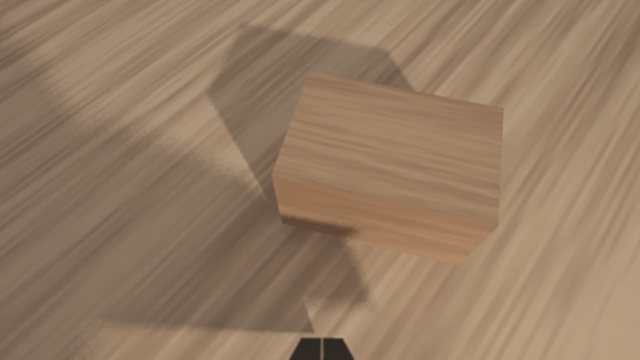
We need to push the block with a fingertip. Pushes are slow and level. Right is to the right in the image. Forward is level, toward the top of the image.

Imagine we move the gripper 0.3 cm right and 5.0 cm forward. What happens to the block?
It slides, and turns clockwise by about 20° (seen from above).

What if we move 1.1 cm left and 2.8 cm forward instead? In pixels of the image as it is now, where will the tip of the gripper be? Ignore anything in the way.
[285, 254]
